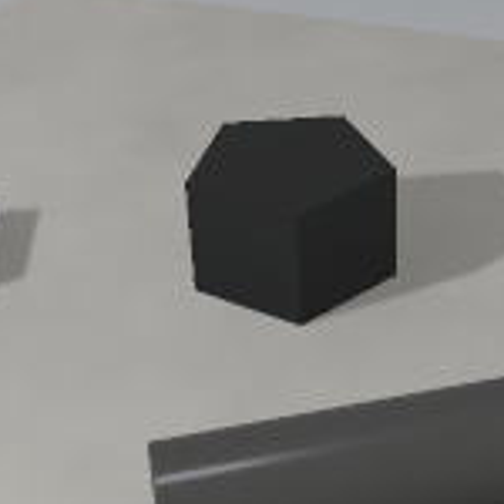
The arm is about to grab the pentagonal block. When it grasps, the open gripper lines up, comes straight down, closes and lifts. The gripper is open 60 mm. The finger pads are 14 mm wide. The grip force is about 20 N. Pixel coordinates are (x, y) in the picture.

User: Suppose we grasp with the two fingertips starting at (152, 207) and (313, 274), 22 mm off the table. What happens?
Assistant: It's held firmly, and lifts cleanly.
